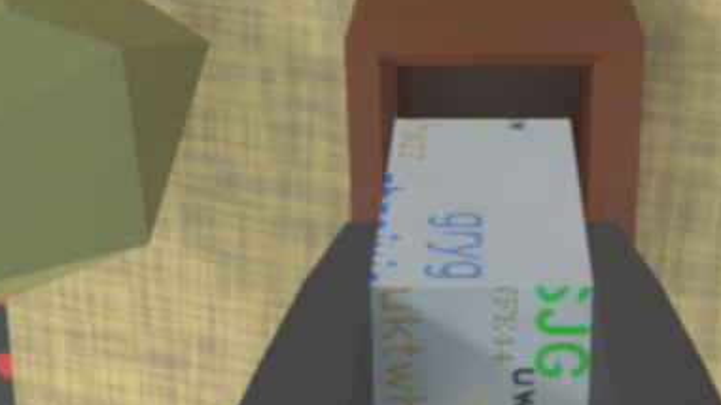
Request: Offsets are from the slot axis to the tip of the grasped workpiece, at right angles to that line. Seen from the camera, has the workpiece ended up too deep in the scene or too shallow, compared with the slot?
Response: Too shallow
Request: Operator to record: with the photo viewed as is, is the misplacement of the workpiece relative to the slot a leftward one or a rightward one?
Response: Leftward
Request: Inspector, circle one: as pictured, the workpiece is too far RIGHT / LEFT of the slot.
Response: Left
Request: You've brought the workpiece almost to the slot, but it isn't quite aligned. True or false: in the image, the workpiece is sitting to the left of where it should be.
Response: True
